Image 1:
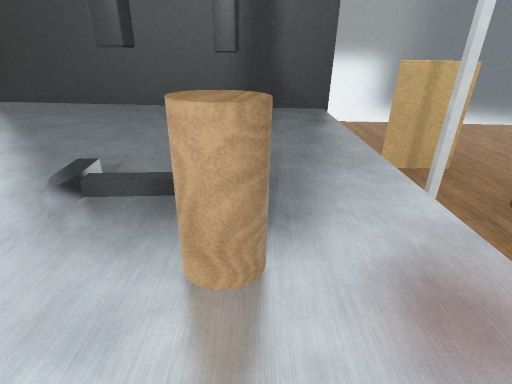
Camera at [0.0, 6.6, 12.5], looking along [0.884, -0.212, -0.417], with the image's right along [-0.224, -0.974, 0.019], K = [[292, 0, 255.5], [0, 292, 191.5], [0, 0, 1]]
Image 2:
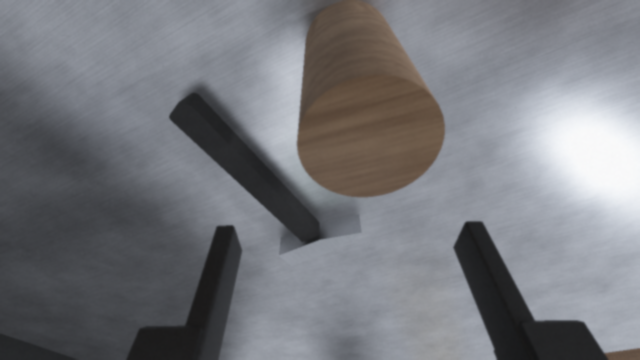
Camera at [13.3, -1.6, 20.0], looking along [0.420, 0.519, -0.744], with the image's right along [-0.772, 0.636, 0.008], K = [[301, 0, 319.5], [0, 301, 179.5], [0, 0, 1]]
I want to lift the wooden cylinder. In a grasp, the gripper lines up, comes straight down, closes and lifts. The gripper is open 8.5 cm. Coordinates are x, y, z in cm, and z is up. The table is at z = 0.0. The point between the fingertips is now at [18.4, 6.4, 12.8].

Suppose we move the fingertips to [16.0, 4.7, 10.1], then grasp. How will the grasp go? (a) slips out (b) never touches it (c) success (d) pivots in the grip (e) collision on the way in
c

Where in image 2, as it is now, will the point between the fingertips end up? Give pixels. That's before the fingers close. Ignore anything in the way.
[366, 136]

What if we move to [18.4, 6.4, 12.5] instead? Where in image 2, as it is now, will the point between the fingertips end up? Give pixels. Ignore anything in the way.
[347, 230]

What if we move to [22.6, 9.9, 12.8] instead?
[321, 301]
